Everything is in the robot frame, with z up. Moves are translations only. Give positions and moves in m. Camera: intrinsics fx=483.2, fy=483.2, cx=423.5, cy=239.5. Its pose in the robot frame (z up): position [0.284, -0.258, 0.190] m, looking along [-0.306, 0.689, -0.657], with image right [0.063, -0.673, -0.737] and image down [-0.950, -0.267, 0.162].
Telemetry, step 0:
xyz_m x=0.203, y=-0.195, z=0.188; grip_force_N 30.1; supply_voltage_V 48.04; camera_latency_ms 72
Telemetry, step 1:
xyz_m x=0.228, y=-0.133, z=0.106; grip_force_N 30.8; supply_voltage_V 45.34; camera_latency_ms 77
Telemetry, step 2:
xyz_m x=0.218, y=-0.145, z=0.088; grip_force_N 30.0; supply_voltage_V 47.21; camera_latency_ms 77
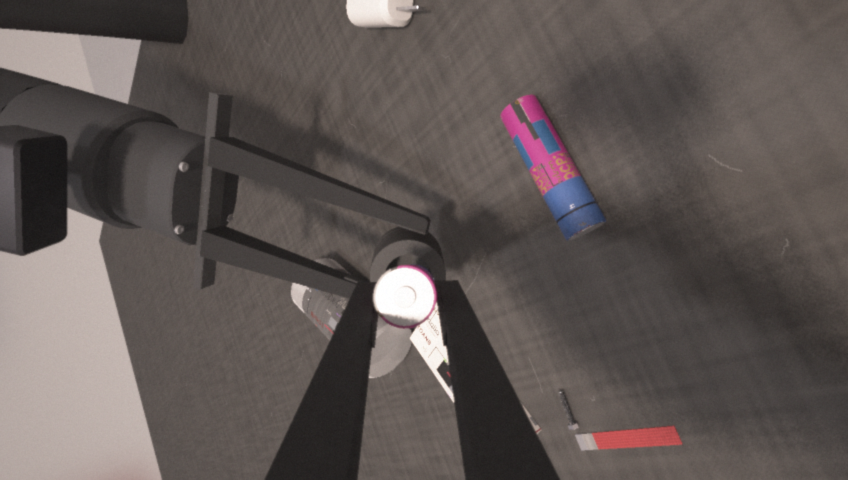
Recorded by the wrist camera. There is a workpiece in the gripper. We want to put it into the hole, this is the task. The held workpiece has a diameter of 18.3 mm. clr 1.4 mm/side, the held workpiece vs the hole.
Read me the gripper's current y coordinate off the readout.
-0.145
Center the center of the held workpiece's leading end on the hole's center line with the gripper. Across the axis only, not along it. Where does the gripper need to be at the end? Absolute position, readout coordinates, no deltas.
x=0.217, y=-0.144, z=0.090
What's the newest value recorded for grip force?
30.0 N
